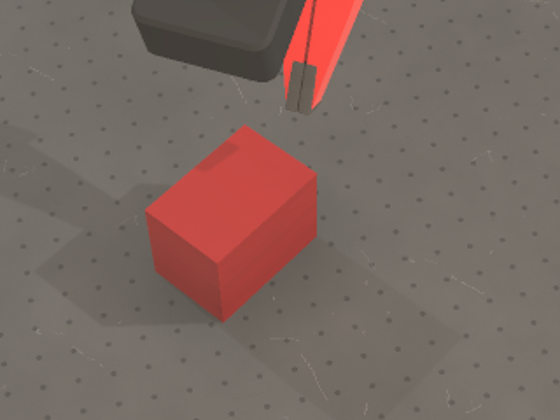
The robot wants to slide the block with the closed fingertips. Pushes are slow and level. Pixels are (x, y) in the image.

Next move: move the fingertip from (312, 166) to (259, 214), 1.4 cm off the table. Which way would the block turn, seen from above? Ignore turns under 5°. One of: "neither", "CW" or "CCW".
neither
